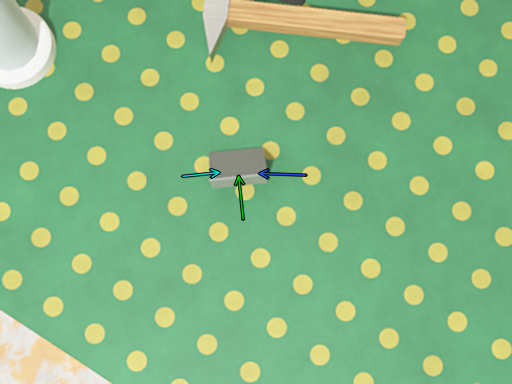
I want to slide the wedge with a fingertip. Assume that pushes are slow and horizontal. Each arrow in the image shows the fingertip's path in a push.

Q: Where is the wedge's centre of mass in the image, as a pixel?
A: (238, 170)
